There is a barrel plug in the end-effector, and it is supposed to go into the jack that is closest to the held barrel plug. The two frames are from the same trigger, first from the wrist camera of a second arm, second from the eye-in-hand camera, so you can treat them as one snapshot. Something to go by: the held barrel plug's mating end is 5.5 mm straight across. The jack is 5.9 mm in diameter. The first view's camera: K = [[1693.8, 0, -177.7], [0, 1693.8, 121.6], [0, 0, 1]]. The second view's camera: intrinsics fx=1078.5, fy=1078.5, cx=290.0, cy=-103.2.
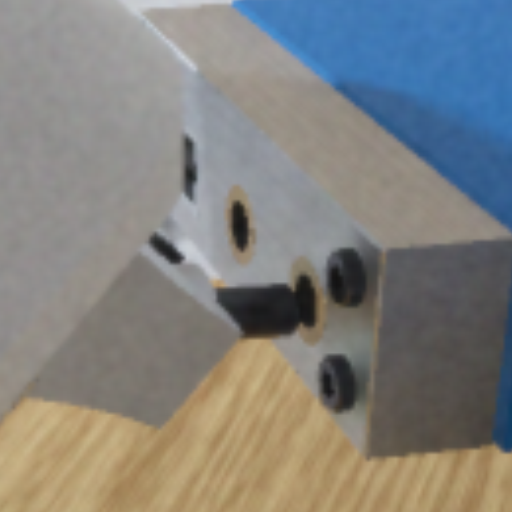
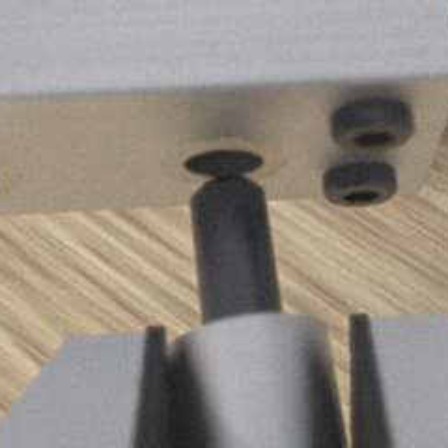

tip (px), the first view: x=292, y=309
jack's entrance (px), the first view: x=306, y=301
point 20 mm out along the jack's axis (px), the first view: x=119, y=319
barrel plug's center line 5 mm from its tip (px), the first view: x=248, y=312
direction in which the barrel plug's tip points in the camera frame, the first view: [0.97, -0.03, 0.23]
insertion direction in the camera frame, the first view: [0.99, -0.08, 0.11]
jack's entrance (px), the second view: x=223, y=163
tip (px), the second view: x=225, y=186
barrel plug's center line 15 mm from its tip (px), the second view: x=254, y=407
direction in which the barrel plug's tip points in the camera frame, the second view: [-0.16, -0.77, 0.62]
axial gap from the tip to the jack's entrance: 1.5 mm
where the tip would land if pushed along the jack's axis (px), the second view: x=225, y=167
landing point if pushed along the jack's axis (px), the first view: x=306, y=308
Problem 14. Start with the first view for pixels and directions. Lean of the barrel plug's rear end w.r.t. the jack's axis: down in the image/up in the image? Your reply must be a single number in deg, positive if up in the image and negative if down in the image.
+2
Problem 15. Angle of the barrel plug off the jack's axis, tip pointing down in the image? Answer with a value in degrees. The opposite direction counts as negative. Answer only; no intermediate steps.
+2
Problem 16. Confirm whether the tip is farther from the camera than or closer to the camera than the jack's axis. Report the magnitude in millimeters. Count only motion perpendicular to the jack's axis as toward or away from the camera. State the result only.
farther, 0.3 mm
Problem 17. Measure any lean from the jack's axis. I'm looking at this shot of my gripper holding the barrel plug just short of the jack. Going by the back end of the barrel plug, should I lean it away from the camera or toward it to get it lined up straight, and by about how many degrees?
Away from the camera, 7°
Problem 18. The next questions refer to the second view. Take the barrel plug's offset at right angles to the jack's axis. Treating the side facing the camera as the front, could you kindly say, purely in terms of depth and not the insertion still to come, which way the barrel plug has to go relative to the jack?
Toward the front
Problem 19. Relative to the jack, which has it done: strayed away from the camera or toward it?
away
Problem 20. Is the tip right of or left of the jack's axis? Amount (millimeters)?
right, 0.1 mm
